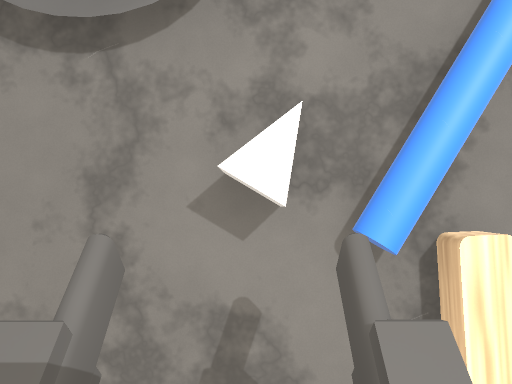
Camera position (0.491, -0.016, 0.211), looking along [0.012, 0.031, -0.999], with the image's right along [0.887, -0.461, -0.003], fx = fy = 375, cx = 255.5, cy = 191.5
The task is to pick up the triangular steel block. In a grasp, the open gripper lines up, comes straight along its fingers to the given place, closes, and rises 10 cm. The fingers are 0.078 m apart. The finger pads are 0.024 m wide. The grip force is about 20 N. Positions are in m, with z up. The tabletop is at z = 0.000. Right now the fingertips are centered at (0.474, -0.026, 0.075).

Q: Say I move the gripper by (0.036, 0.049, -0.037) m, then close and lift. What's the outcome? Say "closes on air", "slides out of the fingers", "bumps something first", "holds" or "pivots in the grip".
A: pivots in the grip
